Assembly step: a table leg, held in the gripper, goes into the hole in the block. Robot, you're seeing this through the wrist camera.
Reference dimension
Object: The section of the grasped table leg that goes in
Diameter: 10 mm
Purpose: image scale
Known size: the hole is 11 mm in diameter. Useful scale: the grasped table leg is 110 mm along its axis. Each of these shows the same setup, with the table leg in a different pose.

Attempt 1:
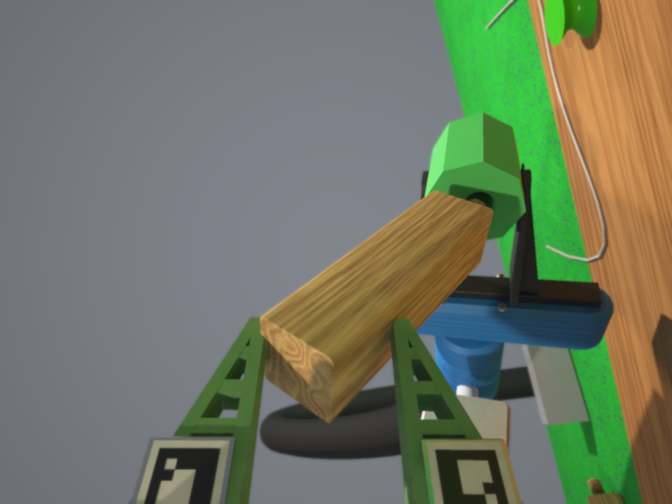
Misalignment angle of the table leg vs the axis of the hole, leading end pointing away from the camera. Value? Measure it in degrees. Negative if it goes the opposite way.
12
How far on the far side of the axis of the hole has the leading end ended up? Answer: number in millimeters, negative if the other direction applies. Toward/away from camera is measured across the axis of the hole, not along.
1
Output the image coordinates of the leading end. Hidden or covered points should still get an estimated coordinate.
(475, 209)

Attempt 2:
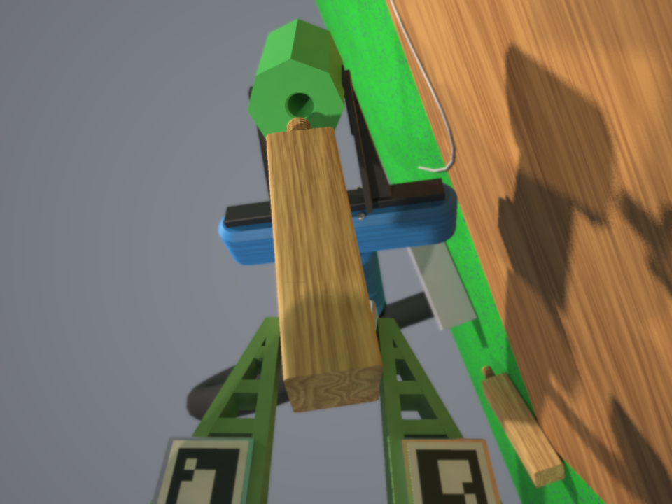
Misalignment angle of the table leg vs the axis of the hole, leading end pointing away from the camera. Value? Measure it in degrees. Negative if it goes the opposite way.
-4
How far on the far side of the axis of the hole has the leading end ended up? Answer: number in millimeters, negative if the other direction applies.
3
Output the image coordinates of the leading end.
(298, 127)

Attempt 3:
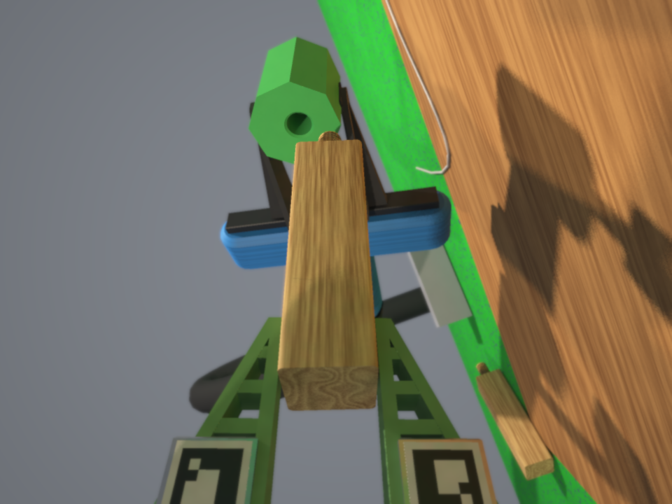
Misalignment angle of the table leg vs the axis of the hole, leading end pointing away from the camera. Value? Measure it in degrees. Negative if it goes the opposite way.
0
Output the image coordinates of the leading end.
(330, 140)
